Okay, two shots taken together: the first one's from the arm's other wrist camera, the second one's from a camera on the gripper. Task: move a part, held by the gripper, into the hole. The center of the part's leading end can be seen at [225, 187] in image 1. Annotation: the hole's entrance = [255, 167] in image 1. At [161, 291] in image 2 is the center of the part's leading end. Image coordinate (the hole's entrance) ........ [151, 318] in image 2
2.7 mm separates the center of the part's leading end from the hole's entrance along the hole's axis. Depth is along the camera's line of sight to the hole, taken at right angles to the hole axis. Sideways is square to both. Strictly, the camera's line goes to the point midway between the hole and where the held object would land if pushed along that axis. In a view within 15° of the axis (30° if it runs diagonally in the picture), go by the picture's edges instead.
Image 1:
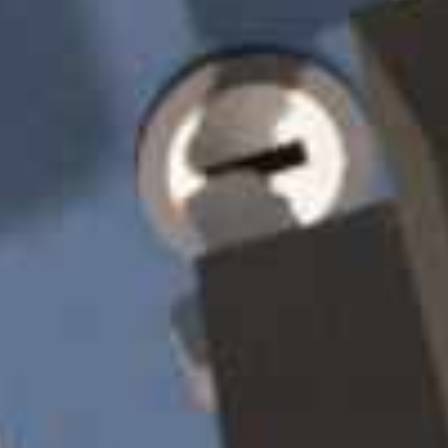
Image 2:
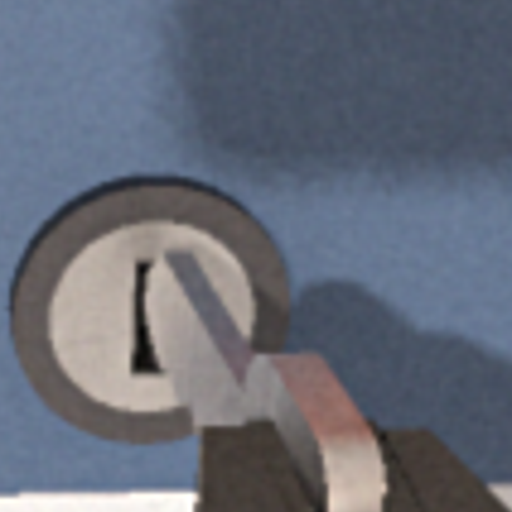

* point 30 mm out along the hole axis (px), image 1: [320, 304]
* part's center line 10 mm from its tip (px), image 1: [246, 218]
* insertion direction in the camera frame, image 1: [0.00, -0.37, 0.93]
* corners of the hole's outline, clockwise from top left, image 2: [135, 259], [173, 258], [167, 375], [130, 376]
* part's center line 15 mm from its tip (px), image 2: [213, 382]
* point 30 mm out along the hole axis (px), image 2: [222, 494]
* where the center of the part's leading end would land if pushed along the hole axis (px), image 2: [155, 277]
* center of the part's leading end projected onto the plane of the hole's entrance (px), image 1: [220, 176]
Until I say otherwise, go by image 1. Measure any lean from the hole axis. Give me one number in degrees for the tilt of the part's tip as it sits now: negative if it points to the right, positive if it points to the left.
+4°
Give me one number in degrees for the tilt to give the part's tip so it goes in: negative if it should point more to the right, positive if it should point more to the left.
-4°
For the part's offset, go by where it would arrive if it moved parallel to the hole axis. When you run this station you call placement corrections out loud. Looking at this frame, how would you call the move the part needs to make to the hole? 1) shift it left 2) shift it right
2
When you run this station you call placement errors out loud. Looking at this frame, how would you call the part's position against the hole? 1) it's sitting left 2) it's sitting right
1
